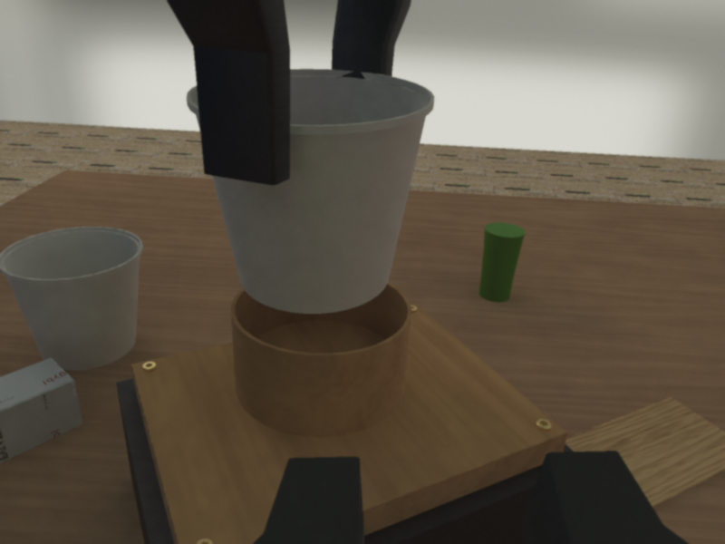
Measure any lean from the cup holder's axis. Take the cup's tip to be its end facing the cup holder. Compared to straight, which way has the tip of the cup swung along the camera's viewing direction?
Away from the camera
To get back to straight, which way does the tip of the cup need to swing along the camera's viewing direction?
Toward the camera
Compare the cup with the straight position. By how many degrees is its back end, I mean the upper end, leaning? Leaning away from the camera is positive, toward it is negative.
-4°
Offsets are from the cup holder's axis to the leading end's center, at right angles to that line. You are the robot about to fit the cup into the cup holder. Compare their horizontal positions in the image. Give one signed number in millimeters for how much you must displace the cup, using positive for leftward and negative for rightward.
-2.5 mm
